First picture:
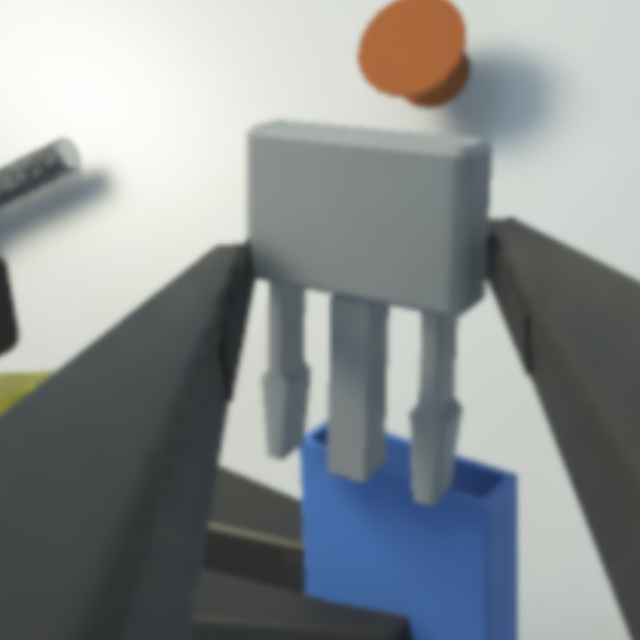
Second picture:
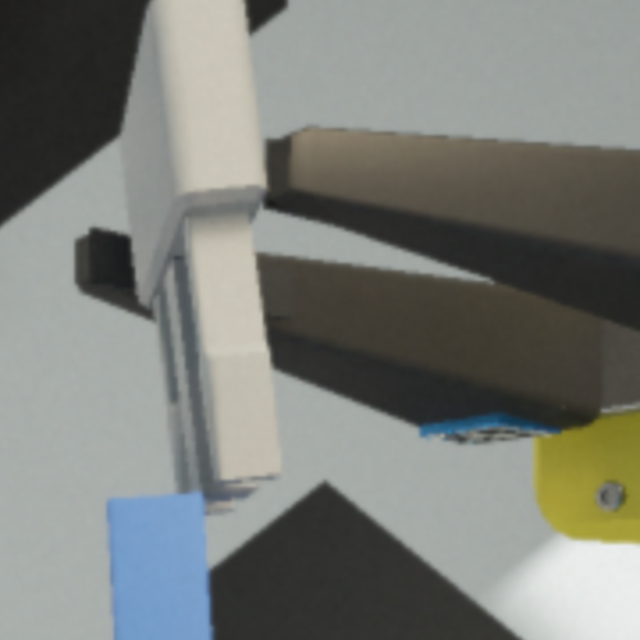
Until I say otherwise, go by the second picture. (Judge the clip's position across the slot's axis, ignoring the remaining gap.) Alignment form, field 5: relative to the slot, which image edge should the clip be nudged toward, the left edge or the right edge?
Left edge
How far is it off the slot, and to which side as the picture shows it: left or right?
8 mm to the right
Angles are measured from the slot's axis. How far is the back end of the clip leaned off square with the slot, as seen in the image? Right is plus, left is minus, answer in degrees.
-4°
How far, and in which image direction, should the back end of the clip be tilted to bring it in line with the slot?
4° to the right
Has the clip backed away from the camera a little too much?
No
